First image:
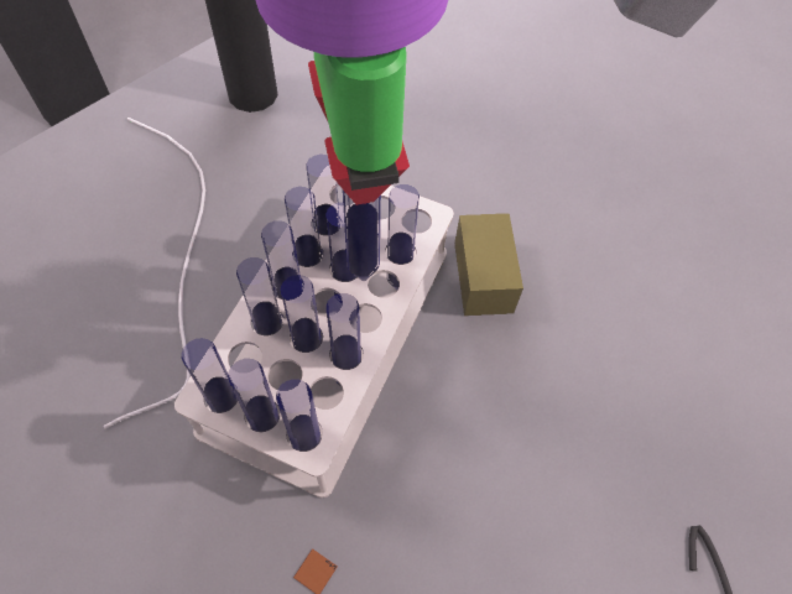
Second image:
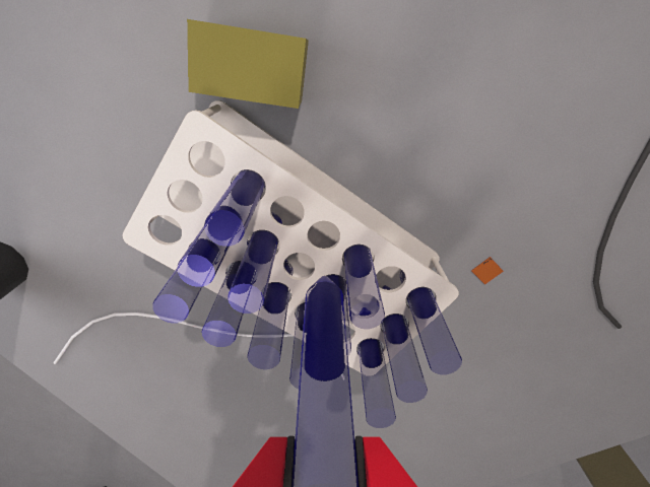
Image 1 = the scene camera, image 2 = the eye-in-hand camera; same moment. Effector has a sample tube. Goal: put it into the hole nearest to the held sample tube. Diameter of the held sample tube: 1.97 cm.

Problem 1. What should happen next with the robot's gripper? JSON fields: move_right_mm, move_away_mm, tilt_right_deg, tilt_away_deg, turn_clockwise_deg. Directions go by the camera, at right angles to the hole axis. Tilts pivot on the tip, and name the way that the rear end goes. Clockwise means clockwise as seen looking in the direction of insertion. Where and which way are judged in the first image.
{"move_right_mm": 0.6, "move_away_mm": 0.6, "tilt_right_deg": 0, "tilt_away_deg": 0, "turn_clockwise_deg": 0}

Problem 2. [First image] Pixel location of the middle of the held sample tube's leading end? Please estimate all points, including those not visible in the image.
(363, 277)

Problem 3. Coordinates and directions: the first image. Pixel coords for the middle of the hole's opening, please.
(365, 317)

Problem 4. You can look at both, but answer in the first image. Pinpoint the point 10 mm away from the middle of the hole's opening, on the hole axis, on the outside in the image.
(365, 311)

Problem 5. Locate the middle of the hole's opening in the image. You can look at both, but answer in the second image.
(323, 236)

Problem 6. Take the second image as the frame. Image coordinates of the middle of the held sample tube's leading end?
(324, 279)

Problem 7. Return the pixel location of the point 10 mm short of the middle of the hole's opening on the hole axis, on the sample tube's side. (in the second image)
(323, 242)

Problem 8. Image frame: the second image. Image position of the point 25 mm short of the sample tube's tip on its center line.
(324, 306)

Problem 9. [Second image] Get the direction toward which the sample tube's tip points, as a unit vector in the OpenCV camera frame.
[0.00, -0.45, 0.89]

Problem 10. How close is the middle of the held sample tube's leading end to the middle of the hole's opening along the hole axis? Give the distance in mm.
54 mm

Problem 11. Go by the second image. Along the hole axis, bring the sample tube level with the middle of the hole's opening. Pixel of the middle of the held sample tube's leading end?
(324, 237)

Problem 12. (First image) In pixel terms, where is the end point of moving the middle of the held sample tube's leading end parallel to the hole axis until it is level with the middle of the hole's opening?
(364, 318)

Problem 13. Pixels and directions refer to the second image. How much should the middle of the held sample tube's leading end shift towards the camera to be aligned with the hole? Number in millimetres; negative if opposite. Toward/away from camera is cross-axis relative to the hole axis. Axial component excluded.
1
